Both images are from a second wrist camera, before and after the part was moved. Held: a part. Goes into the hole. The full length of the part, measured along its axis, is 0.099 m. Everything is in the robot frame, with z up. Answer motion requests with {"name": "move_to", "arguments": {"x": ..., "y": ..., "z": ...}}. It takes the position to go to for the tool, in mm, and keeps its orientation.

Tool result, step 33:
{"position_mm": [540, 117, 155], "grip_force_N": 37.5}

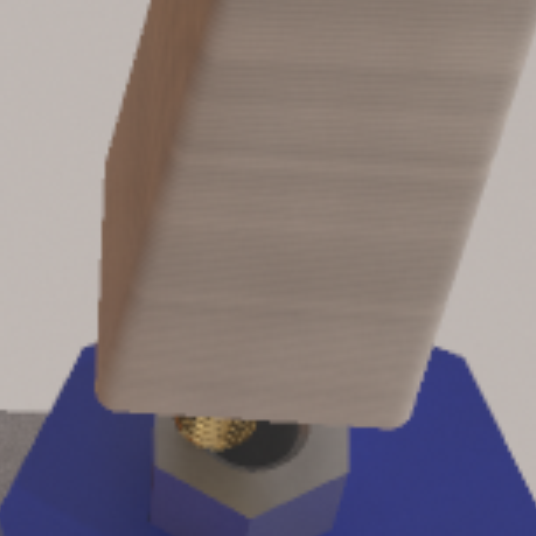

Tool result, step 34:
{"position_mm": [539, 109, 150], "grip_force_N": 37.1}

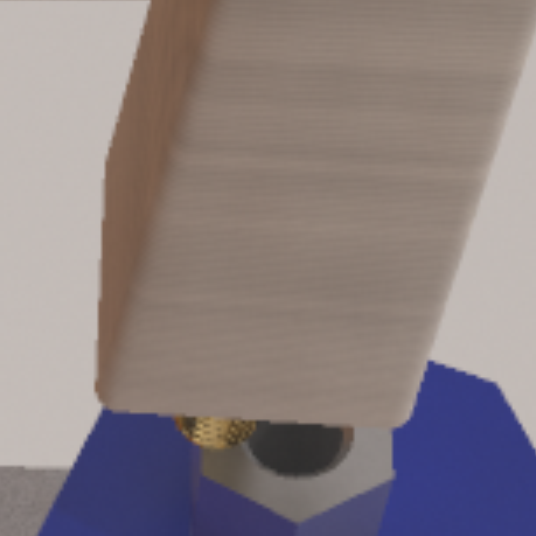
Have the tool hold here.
{"name": "move_to", "arguments": {"x": 539, "y": 109, "z": 150}}
